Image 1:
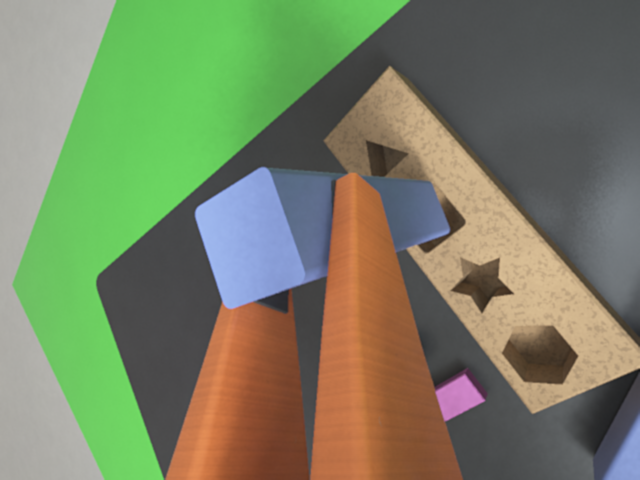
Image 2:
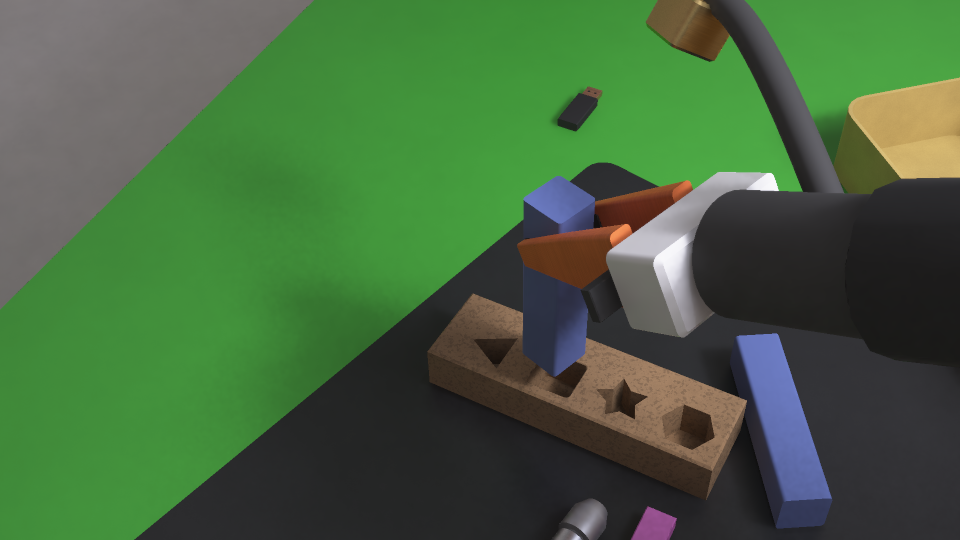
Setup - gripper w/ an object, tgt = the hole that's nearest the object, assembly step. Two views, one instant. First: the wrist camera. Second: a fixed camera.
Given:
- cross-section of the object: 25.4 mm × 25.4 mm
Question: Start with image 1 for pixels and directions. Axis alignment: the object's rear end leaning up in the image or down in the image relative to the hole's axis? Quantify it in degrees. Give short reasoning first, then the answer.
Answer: Tip at (414, 215)
50 mm back along its center line: (367, 223)
If it were straight, that would be at (367, 223)
The difference has a component of 0.0 px up in the image
At about 2.85 px/mm, that's 0.0 / 2.85 = 0.0 mm
Its rear end leans asin(0.0 / 50) = 0° that way
Answer: 0 deg

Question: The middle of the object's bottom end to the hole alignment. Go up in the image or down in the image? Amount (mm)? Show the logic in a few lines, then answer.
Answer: Tip at (414, 215), hole at (428, 218)
Gap along the axis ≈ 16.4 mm
Pushed straight in, it lands at (425, 214)
Its miss has a component of 4.6 px up in the image
Scale that way ≈ 2.03 px/mm
Offset = 4.6 / 2.03 = 2.3 mm
Answer: Down, 2.3 mm

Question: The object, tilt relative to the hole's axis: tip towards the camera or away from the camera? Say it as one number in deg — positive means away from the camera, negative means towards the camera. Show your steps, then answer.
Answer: Tip at (414, 215)
50 mm back along its center line: (367, 223)
If it were straight, that would be at (367, 223)
The difference has a component of 0.0 px away from the camera
At about 2.58 px/mm, that's 0.0 / 2.58 = 0.0 mm
Its rear end leans asin(0.0 / 50) = 0° that way
Answer: 0

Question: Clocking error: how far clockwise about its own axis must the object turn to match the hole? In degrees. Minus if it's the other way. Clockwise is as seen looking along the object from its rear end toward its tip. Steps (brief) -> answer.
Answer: Across its tip, its midline runs from (404, 190) to (424, 241)
Matched to the hole, that would run from (397, 194) to (432, 237)
So it's rolled about 18° clockwise
Answer: -18
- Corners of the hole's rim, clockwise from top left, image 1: (393, 214), (432, 180), (467, 222), (425, 254)
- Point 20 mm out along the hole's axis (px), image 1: (415, 220)
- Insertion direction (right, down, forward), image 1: [0.54, -0.10, 0.84]
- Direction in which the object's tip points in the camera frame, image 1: [0.54, -0.10, 0.84]
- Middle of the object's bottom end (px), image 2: (553, 352)
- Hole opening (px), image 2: (557, 373)
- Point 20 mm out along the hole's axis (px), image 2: (558, 349)
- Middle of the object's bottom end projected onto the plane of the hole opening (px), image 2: (553, 371)
